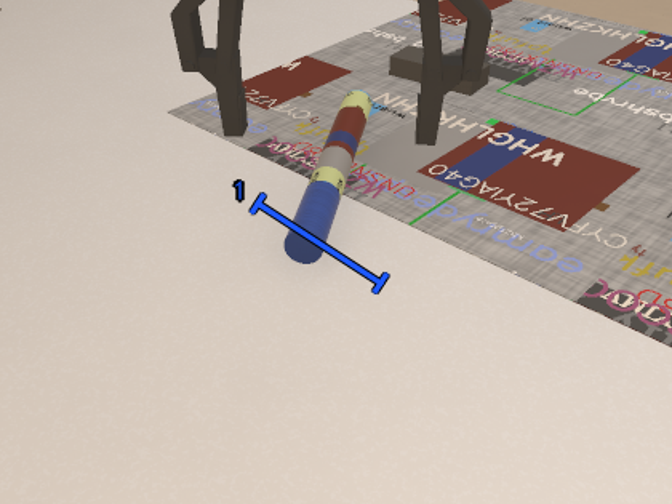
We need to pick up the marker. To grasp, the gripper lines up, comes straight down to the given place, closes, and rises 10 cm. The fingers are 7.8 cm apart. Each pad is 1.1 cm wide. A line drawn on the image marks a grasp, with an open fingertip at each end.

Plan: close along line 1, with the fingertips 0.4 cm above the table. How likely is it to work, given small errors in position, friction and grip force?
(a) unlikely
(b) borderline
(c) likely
c
